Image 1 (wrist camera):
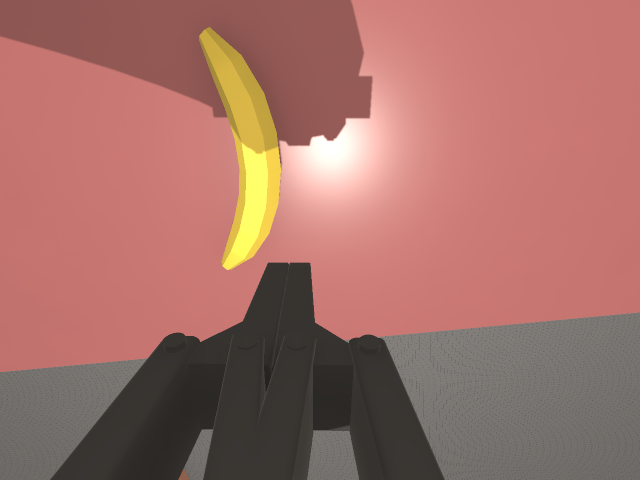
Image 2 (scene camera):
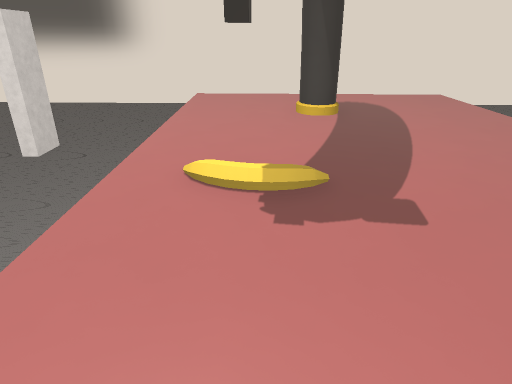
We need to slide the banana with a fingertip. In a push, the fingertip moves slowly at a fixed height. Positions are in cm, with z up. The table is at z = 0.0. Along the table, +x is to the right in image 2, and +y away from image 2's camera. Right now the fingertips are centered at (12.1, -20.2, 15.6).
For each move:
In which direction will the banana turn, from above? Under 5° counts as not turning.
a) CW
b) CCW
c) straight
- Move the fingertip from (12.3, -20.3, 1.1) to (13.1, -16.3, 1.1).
c
